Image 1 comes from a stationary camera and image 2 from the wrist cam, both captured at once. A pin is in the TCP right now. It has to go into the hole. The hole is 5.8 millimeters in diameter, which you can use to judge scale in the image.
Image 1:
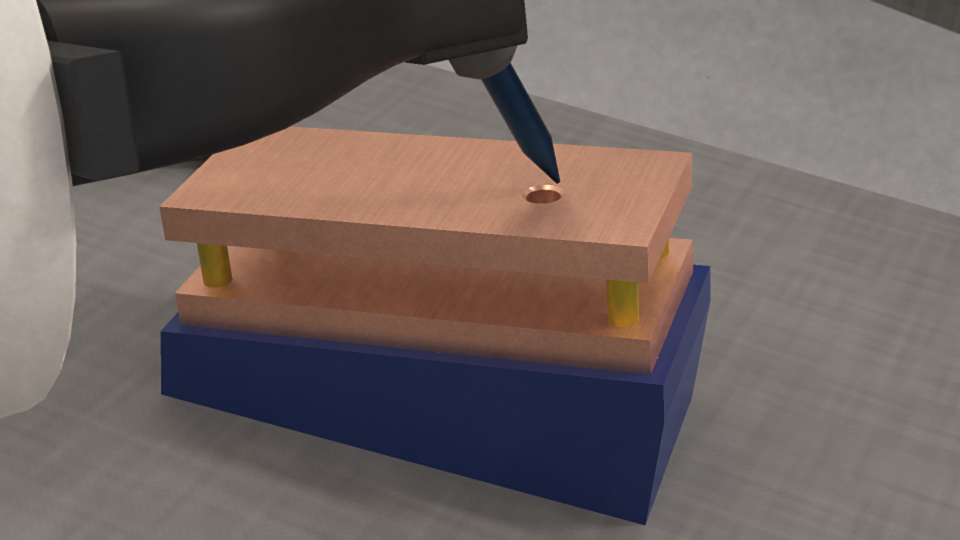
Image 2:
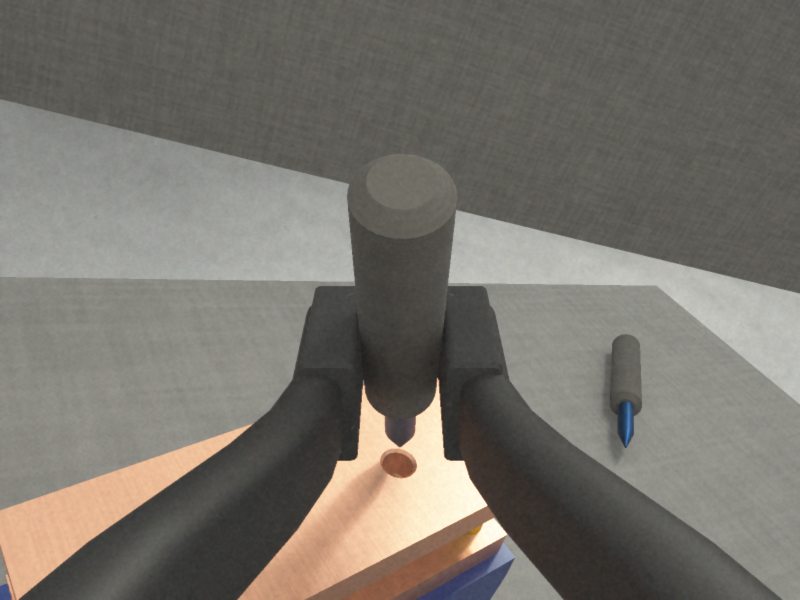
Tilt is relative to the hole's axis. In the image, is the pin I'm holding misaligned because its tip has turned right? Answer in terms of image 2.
Yes

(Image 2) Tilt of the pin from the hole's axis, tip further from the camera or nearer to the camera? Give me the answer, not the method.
Further

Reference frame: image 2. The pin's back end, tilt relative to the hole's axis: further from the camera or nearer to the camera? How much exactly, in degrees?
Nearer, 23°

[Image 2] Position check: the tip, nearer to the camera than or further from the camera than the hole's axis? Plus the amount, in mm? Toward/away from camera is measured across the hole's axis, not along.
Further, 3.2 mm

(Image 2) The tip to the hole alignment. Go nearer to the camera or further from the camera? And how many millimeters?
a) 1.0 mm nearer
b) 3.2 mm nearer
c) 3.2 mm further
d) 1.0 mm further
b
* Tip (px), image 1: (558, 182)
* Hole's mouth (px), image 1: (543, 194)
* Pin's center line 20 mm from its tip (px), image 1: (503, 84)
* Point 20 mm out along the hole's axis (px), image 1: (536, 79)
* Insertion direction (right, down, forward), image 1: [0.07, 0.88, 0.48]
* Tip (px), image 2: (400, 445)
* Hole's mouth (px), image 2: (398, 462)
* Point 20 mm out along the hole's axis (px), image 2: (422, 384)
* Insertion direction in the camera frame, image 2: [-0.20, 0.78, 0.59]
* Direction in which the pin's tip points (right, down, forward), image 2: [0.00, 0.53, 0.85]
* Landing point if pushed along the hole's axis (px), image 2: (398, 449)
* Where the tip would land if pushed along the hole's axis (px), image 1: (558, 188)

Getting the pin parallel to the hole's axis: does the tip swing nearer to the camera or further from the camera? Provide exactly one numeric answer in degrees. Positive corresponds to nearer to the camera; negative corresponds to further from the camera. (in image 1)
5

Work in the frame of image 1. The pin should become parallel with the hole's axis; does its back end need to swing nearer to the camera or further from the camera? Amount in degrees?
Further, 5°
